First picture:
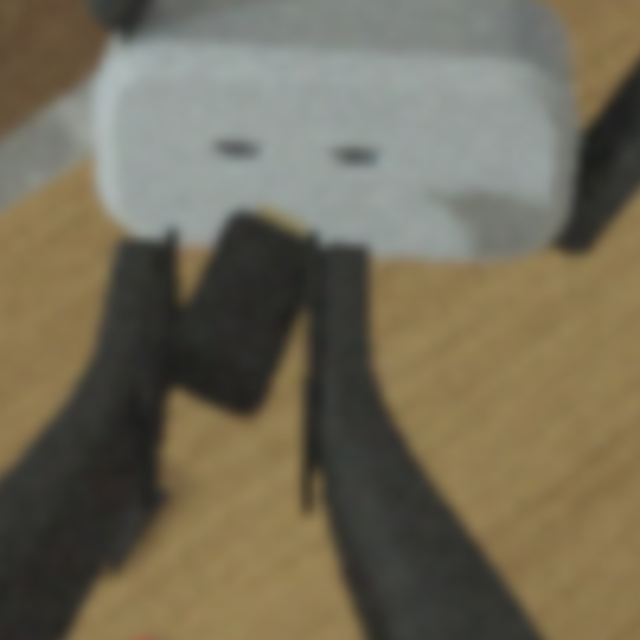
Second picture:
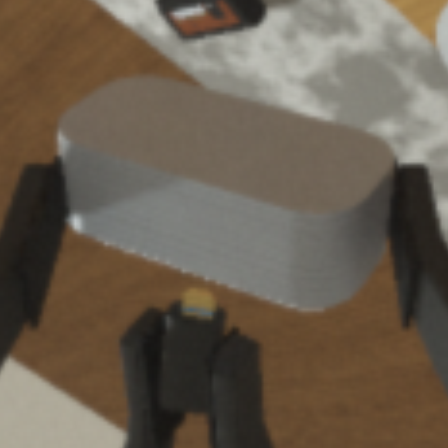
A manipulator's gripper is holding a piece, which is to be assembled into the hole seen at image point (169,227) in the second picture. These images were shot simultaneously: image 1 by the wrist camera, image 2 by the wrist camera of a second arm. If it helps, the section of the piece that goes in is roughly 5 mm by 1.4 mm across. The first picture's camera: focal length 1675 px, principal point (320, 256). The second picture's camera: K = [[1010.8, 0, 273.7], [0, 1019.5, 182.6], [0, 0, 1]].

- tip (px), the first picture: (282, 218)
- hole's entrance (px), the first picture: (241, 151)
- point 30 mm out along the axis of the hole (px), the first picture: (200, 332)
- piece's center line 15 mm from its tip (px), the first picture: (243, 310)
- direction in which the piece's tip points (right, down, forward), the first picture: [0.21, -0.55, 0.81]
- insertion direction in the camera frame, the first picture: [0.08, -0.56, 0.83]
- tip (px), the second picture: (200, 292)
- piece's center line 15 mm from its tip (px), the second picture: (191, 359)
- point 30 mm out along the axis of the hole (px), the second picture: (174, 373)
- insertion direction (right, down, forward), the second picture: [0.02, -0.85, -0.53]
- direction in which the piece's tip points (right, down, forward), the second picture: [0.14, -0.80, -0.58]
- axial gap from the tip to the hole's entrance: 11 mm
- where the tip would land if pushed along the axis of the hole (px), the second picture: (199, 235)
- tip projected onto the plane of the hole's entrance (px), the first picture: (293, 158)
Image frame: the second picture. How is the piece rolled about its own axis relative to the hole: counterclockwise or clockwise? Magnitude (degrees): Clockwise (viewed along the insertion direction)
Unclear from this view: somewhere between 45° clockwise and 11° clockwise. A closer look or another angle would help.
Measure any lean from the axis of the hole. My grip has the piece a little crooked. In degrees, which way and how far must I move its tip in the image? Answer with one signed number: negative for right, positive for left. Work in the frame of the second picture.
6°
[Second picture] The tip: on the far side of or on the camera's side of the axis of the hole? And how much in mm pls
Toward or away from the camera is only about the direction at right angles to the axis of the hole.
2 mm to the camera's side
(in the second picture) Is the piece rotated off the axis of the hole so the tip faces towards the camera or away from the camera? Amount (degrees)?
4° towards
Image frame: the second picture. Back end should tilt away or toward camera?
toward
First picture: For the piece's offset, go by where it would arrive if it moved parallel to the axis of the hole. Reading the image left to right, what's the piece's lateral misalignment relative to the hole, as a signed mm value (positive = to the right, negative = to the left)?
+5 mm
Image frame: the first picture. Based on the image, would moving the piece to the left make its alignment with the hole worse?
No
